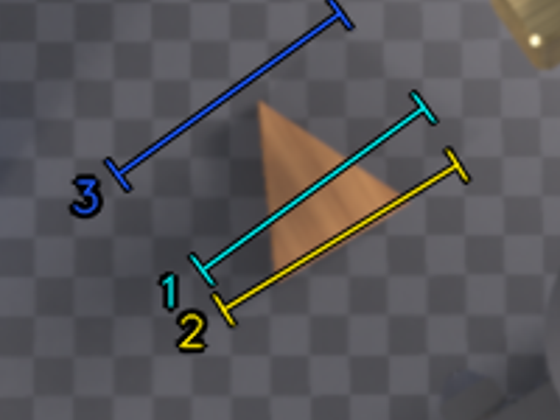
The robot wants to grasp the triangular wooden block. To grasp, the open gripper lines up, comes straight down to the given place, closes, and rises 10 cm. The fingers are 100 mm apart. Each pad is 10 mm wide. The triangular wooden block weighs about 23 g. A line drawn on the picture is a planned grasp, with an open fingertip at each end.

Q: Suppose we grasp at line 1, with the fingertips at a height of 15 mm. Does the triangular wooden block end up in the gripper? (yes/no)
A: yes
